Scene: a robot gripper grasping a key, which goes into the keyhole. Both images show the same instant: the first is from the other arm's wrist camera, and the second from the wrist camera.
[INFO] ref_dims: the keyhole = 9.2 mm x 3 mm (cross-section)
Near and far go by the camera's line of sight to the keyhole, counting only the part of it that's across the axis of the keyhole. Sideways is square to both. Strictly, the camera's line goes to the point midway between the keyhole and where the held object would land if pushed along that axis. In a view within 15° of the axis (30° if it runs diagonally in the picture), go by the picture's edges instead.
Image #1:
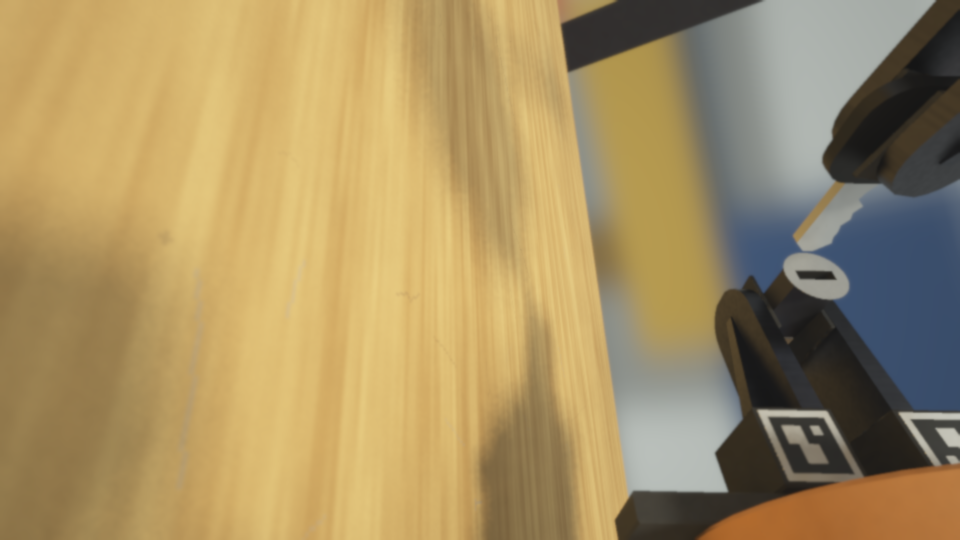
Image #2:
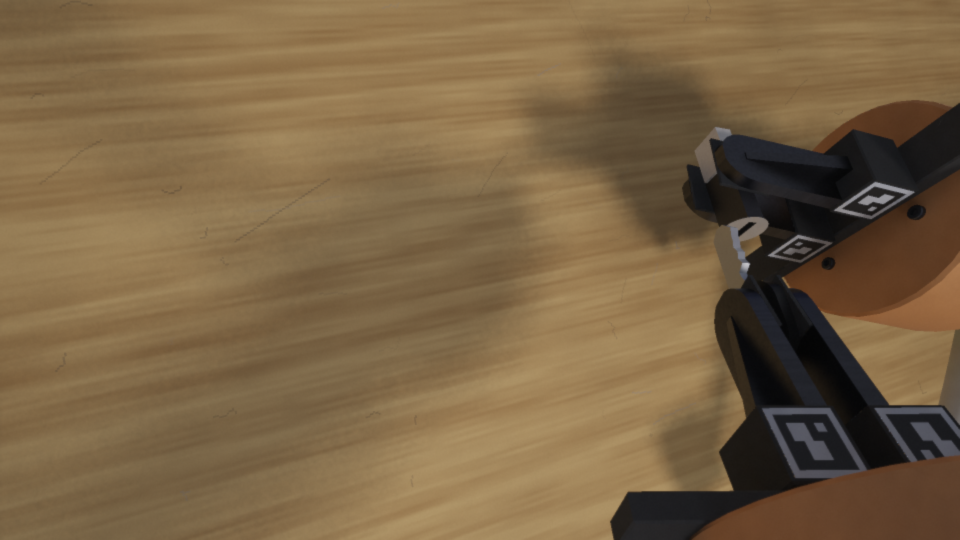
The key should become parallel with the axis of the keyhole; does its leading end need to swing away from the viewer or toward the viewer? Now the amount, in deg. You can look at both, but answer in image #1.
Toward, 1°

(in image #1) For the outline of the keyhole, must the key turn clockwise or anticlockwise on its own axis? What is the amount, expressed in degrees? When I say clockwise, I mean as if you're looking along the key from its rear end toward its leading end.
Clockwise, 1°

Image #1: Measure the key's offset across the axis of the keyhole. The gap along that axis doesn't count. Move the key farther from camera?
No

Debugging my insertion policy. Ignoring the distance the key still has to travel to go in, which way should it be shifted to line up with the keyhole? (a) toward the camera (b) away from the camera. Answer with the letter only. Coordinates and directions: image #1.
a

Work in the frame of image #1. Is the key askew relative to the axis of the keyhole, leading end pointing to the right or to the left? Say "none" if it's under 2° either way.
none

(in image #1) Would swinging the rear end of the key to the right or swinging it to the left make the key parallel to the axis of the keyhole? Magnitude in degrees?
Left, 1°

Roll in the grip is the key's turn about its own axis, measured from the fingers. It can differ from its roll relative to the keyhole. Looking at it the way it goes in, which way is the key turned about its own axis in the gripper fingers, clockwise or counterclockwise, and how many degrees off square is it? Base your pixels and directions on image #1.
11° clockwise

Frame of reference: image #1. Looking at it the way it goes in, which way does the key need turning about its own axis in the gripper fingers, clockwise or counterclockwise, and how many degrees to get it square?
11° counterclockwise
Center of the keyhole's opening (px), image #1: (815, 275)
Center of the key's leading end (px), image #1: (805, 247)
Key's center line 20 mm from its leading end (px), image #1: (854, 188)
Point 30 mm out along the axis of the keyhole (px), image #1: (900, 180)
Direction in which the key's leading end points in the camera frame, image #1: [0.00, 0.62, 0.79]
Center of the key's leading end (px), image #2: (722, 227)
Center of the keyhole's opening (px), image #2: (743, 230)
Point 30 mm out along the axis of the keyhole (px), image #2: (772, 311)
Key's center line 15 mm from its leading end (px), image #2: (736, 267)
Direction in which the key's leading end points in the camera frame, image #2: [-0.04, -0.87, 0.49]
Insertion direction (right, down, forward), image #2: [-0.01, -0.87, 0.49]
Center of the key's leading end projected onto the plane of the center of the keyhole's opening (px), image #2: (721, 225)
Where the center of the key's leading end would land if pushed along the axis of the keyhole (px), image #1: (803, 249)

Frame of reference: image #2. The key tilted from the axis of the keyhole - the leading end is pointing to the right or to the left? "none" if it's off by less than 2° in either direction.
none

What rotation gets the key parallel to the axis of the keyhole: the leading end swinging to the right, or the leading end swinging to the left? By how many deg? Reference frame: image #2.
Right, 1°
